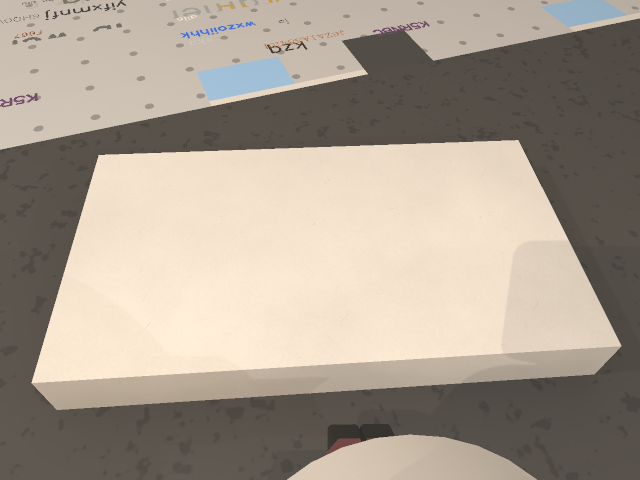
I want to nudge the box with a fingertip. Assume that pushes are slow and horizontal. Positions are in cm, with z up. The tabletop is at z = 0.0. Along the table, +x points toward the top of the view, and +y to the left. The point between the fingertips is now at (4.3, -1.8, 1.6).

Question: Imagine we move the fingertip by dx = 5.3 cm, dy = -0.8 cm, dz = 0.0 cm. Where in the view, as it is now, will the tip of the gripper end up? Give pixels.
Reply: (375, 289)

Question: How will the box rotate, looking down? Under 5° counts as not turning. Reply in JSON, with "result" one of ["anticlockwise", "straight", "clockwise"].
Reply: {"result": "anticlockwise"}

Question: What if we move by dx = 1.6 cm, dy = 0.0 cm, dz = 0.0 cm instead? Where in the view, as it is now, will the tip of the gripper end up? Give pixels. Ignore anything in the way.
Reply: (356, 390)
